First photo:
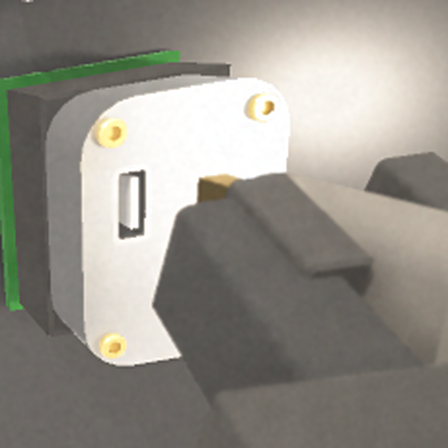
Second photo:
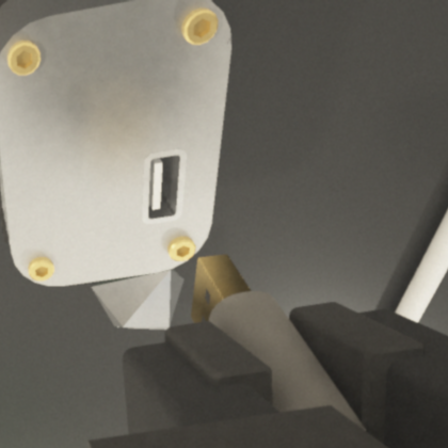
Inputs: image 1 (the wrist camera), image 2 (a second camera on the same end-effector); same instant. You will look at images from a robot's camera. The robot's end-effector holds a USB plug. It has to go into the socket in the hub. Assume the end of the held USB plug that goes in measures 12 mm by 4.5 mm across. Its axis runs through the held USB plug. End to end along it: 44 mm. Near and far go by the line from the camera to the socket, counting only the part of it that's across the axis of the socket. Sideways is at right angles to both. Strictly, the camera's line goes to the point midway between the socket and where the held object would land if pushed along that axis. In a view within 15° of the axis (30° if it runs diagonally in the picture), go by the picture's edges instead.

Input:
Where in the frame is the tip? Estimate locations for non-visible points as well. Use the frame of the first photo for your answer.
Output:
[208, 214]

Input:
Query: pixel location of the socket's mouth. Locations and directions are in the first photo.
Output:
[131, 205]

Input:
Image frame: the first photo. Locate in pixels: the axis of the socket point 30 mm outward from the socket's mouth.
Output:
[227, 249]

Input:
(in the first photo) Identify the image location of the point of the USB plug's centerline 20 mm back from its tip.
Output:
[301, 251]

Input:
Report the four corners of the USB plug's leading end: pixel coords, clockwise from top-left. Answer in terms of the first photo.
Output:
[196, 176], [226, 172], [220, 250], [191, 254]

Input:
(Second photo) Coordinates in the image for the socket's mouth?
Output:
[163, 188]

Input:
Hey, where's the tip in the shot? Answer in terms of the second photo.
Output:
[208, 286]

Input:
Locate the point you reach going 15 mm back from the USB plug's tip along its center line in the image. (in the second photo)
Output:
[244, 349]

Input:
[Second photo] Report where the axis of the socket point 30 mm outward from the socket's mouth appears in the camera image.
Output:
[222, 284]

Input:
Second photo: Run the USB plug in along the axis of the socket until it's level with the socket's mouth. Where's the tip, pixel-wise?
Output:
[162, 207]

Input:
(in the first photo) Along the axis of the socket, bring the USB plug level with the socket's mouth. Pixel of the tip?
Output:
[131, 183]

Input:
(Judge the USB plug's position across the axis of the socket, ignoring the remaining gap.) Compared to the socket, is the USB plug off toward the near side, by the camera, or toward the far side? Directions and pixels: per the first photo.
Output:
Toward the near side, 2.2 mm.

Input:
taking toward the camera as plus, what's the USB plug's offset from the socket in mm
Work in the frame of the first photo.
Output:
+2.2 mm

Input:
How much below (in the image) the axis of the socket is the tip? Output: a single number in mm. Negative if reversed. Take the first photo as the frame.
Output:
-3.5

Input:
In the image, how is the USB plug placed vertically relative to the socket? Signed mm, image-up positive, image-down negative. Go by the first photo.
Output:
+3.5 mm

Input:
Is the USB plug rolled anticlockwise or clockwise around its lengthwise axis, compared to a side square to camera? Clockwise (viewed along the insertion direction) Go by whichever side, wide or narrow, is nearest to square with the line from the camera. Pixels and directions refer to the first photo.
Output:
Anticlockwise

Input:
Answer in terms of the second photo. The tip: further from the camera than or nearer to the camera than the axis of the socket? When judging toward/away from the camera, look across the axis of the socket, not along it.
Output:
Further

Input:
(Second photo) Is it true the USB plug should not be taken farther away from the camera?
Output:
Yes
